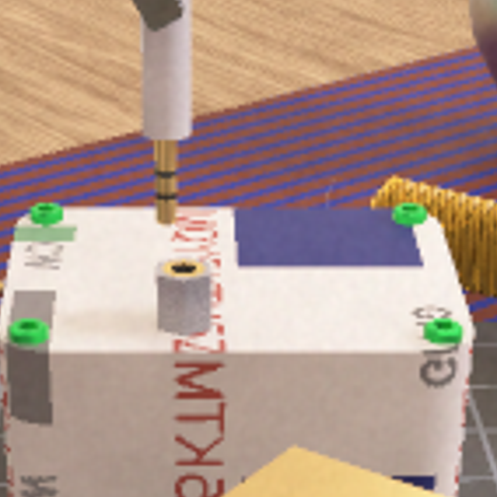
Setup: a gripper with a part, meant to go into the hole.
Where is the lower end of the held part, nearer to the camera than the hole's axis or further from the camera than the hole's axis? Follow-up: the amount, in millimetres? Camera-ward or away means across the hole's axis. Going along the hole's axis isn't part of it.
0 mm
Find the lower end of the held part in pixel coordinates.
(166, 223)
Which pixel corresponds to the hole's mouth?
(183, 268)
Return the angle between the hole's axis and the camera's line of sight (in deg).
67°
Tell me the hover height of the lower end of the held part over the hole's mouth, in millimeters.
8 mm
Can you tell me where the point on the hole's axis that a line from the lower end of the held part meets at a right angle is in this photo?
(183, 223)
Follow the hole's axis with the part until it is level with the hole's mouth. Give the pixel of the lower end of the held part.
(166, 268)
